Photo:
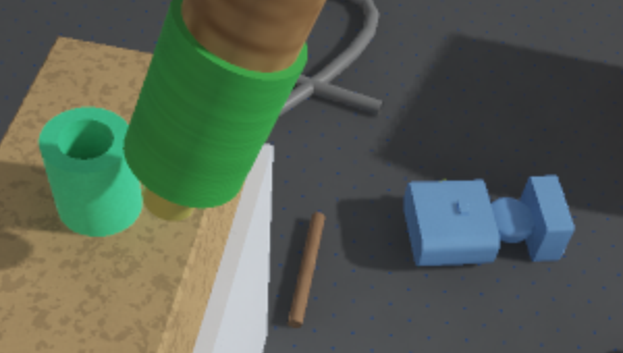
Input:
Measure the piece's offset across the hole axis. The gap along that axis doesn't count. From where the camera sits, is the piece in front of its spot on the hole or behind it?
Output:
in front
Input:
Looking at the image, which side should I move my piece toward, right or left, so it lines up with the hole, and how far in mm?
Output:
Left, 10.4 mm
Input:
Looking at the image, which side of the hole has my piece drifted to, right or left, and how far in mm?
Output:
Right, 10.4 mm
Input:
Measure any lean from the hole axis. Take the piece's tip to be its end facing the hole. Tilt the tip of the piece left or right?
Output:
Right
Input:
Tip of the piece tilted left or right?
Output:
Left
